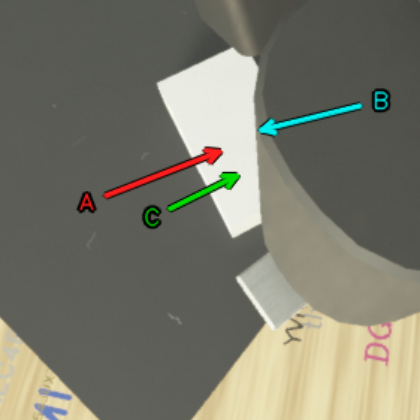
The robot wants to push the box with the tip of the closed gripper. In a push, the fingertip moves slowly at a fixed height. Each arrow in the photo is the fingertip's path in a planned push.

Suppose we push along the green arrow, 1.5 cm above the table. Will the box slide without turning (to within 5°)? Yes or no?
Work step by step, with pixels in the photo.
The push goes from (170, 208) to (236, 176).
In the photo, it goes mostly right.
The center of mass is at (238, 137).
The push's line passes below the center of mass.
Pushing right, below the center of mass, turns it counterclockwise.
Answer: No
